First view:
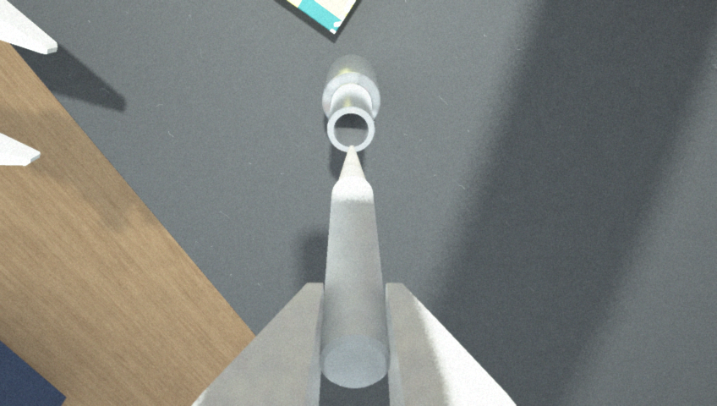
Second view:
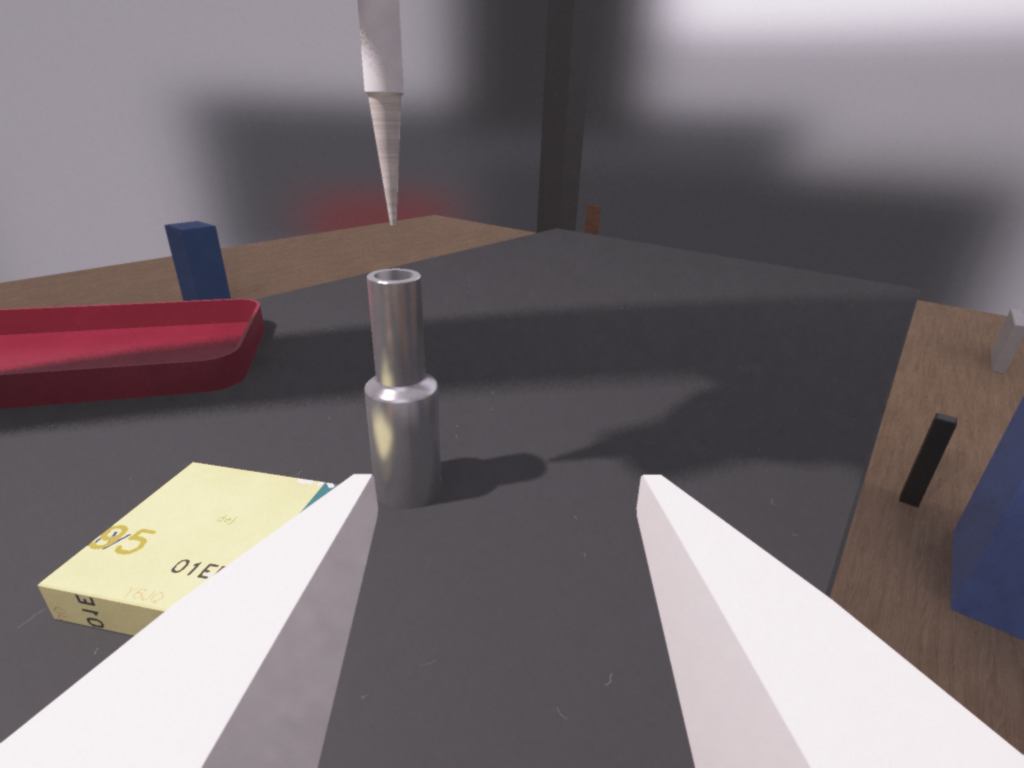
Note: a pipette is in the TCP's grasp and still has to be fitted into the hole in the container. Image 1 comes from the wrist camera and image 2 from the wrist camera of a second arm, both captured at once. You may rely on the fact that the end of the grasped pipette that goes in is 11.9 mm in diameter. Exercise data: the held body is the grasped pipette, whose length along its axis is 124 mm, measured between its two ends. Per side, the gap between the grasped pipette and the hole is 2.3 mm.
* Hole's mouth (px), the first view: [351, 130]
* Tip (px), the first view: [351, 148]
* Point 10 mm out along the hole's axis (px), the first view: [350, 137]
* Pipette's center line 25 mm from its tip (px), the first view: [352, 170]
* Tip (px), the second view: [393, 224]
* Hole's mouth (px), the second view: [394, 275]
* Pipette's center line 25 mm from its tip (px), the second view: [388, 157]
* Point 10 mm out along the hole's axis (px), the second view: [392, 251]
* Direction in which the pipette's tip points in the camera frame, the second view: [-0.03, 0.90, 0.44]
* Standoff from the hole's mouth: 20.6 mm
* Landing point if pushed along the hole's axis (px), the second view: [396, 274]
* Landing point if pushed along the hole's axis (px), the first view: [351, 132]

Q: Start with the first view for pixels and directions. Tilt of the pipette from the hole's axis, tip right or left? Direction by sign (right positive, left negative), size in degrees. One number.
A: 0

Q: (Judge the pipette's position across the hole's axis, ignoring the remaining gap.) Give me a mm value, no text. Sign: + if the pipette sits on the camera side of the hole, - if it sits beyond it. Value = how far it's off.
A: -1.2

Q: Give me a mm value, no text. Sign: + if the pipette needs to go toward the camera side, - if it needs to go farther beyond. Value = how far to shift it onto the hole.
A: 1.2

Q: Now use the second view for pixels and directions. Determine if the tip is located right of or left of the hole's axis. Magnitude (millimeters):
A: 1.1 mm right

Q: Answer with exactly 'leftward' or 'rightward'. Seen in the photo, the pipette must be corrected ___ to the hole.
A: leftward
